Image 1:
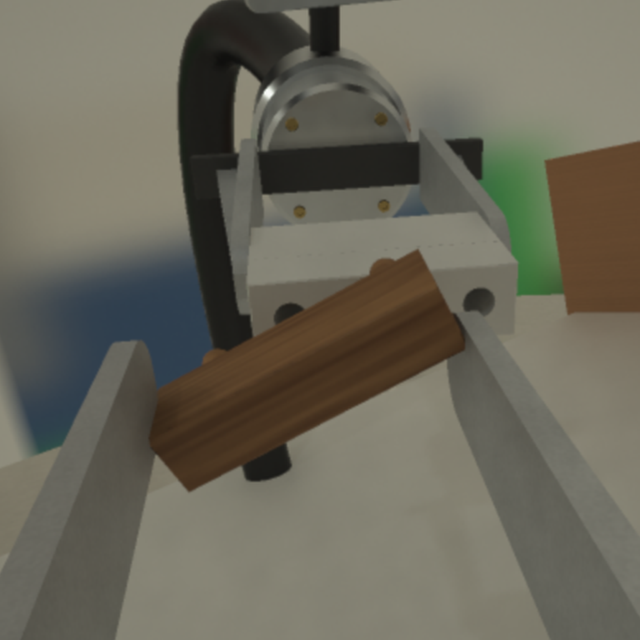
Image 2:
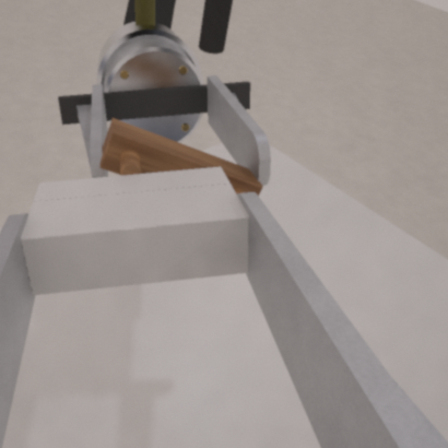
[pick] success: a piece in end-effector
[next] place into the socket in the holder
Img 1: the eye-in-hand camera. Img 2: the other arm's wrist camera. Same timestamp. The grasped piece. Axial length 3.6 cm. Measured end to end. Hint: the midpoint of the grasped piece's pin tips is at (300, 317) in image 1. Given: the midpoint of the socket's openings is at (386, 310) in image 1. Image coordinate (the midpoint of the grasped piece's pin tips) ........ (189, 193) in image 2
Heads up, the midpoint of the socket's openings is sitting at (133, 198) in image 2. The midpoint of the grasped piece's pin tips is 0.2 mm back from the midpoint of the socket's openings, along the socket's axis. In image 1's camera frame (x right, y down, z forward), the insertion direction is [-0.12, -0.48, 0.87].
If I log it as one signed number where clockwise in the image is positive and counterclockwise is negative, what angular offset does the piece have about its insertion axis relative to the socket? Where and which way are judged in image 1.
-25°
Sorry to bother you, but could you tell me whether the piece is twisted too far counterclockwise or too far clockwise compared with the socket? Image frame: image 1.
Counterclockwise
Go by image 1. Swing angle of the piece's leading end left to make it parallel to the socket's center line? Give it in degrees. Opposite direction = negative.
0
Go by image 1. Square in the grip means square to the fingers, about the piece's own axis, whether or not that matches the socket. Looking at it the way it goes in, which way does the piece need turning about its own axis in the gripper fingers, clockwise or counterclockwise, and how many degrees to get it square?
25° clockwise
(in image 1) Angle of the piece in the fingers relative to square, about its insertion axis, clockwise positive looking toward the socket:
-25°
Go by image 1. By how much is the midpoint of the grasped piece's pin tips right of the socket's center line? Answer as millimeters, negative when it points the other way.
-19.5
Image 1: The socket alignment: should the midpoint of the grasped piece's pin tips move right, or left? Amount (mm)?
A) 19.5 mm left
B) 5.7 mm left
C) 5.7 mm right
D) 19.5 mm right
D
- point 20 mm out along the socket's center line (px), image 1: (398, 349)
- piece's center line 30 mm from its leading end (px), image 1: (305, 380)
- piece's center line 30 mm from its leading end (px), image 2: (179, 164)
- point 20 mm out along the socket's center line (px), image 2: (131, 178)
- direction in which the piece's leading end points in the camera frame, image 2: [0.11, 0.46, -0.88]
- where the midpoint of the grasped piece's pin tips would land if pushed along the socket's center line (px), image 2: (189, 193)
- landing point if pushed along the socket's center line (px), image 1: (300, 317)
